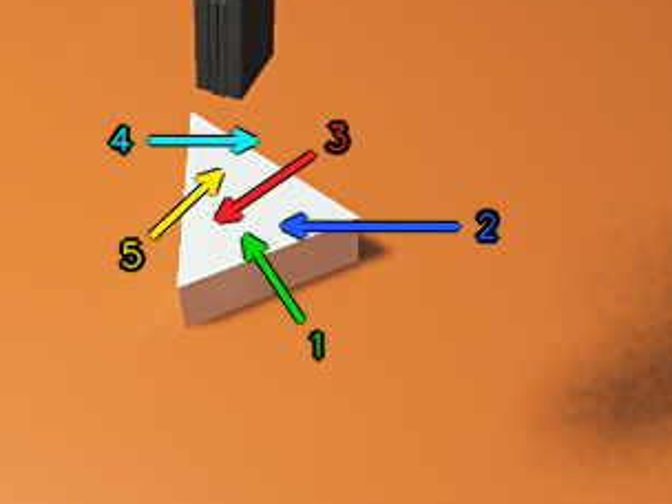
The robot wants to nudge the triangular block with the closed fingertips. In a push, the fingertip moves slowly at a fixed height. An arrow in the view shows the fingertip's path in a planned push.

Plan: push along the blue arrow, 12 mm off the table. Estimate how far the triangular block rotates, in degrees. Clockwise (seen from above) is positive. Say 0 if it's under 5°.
26
